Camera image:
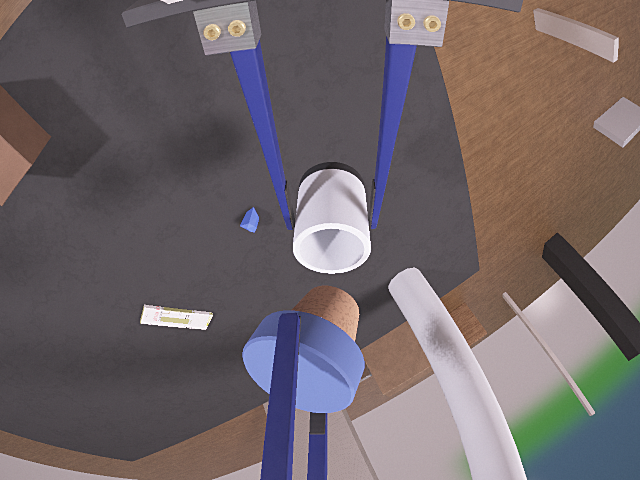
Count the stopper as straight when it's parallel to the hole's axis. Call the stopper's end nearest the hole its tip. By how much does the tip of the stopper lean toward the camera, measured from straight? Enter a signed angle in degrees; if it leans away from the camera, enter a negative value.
-17°
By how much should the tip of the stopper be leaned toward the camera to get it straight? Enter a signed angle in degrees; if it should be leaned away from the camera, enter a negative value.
17°
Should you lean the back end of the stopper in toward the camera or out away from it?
away
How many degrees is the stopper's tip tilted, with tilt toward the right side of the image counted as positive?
18°
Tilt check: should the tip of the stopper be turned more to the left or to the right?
left
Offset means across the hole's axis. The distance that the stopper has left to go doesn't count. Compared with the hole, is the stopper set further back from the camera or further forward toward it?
Further back
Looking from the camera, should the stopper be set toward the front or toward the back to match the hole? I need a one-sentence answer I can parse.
It should be set toward the front.
